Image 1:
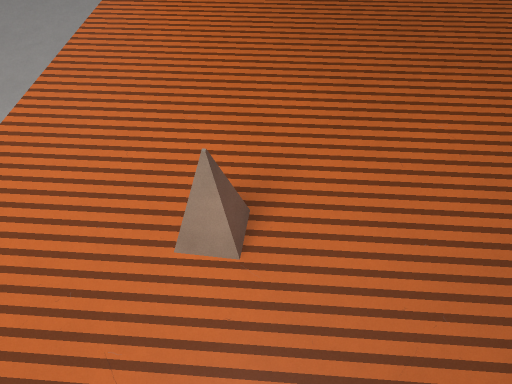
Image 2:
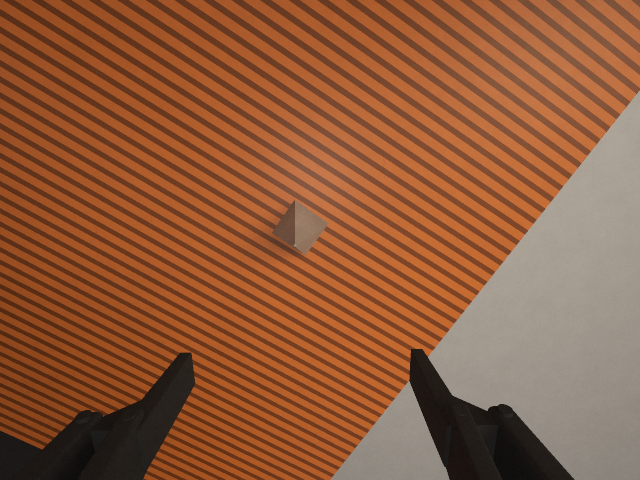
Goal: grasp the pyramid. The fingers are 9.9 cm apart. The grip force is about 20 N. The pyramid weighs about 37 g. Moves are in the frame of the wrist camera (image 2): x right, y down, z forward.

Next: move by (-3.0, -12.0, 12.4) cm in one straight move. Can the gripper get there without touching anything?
Yes
